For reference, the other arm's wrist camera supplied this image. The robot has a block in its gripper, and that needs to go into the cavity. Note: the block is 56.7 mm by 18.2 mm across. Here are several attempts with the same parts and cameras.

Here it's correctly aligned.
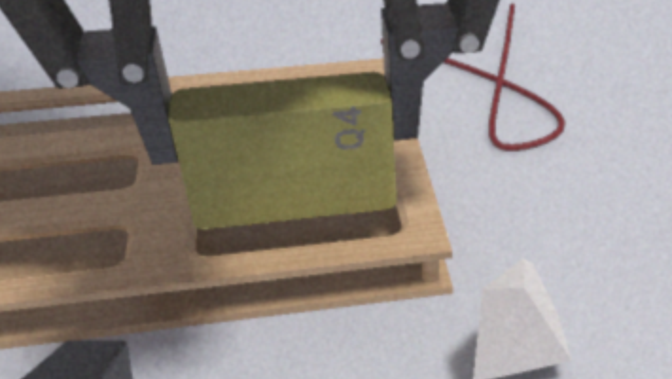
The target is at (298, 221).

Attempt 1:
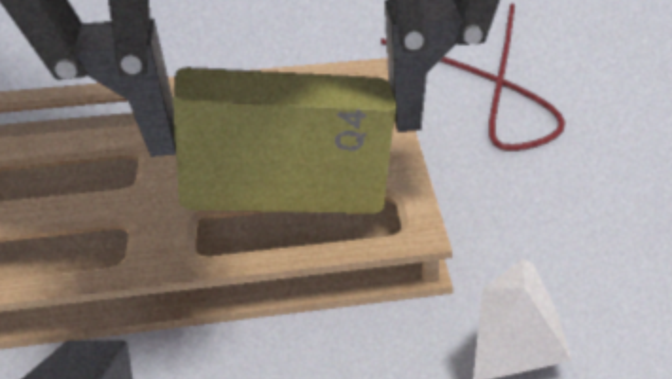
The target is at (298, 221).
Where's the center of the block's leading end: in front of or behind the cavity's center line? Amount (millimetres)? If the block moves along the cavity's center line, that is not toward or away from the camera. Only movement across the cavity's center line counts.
Behind, 2.7 mm

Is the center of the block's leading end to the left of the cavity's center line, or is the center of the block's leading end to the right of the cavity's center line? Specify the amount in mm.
Left, 3.2 mm

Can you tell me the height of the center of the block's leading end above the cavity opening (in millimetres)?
8.4 mm

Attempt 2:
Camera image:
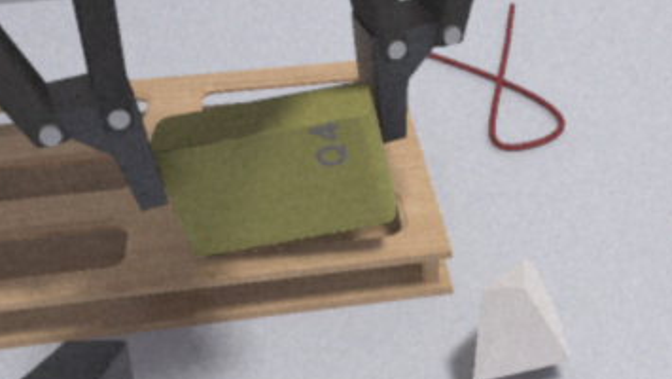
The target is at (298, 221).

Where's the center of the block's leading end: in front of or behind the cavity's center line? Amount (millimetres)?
In front, 9.4 mm

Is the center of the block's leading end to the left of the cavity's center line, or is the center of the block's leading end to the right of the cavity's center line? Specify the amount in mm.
Left, 0.8 mm

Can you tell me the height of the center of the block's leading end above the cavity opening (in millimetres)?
6.8 mm

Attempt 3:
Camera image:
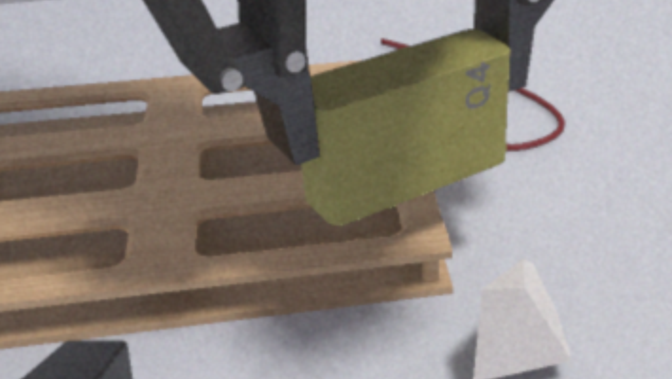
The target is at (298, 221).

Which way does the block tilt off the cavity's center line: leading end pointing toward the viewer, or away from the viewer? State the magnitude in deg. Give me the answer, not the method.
0°

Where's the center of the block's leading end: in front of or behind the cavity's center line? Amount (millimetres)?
In front, 8.1 mm

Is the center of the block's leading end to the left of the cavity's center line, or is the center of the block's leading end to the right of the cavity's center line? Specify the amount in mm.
Right, 31.9 mm

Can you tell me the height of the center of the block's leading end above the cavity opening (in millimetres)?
16.8 mm
